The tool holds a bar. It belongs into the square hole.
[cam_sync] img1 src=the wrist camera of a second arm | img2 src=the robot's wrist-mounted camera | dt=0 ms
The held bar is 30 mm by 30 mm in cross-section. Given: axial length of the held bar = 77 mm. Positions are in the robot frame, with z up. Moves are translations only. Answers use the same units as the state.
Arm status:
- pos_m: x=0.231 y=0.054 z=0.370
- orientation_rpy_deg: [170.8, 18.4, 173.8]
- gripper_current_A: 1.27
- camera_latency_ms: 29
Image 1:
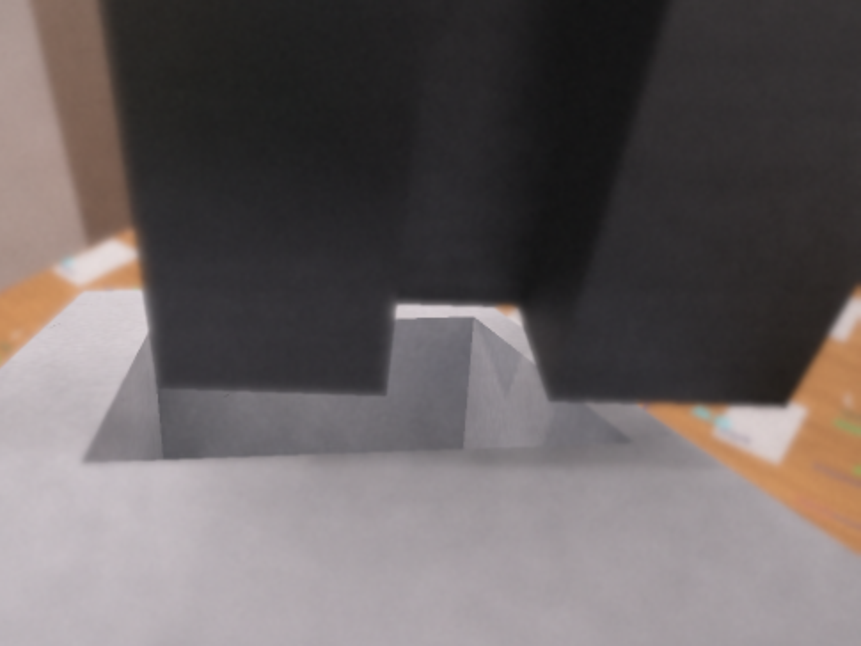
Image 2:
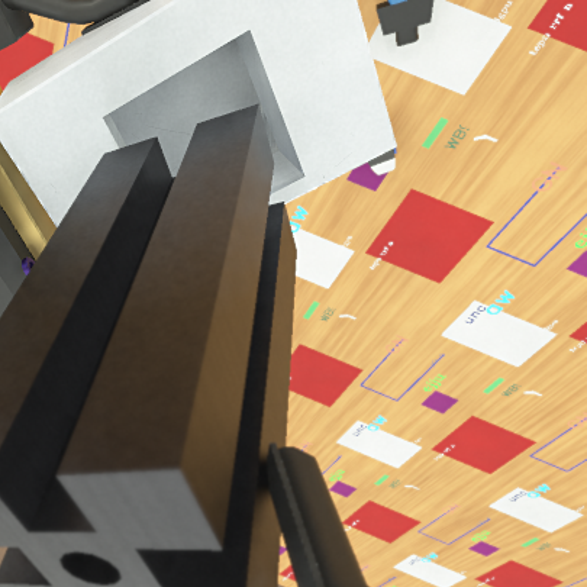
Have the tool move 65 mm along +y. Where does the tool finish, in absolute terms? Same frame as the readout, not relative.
x=0.231 y=0.119 z=0.370
